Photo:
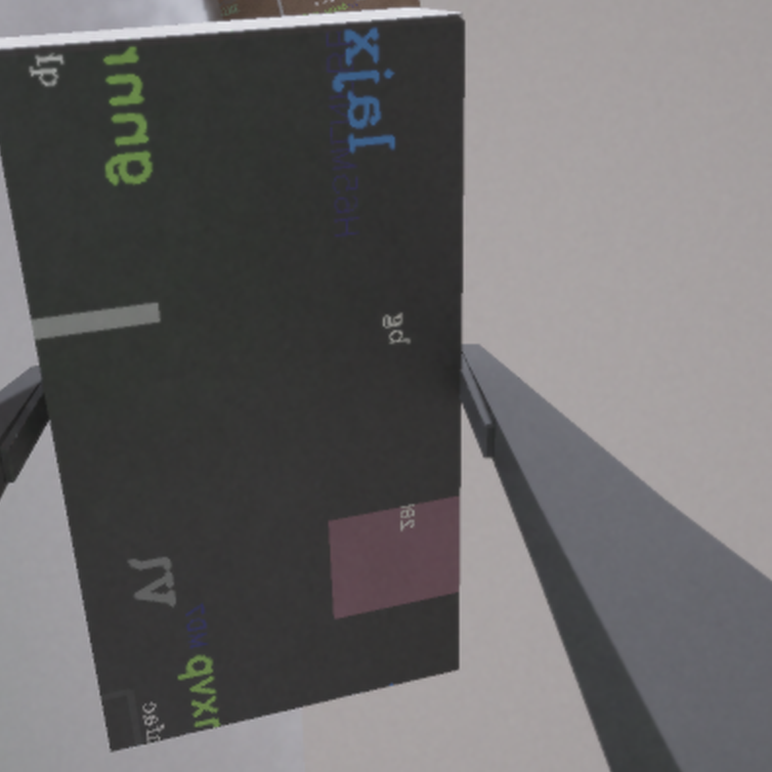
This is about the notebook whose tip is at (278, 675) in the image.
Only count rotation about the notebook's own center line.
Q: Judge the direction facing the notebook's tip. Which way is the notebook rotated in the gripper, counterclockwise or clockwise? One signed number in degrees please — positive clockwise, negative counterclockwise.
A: 14.3
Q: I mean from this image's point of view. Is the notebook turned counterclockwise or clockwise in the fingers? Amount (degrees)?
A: counterclockwise, 14.3°
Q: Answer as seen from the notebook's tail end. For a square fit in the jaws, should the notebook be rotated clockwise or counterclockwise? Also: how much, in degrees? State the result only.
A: clockwise, 14.3°
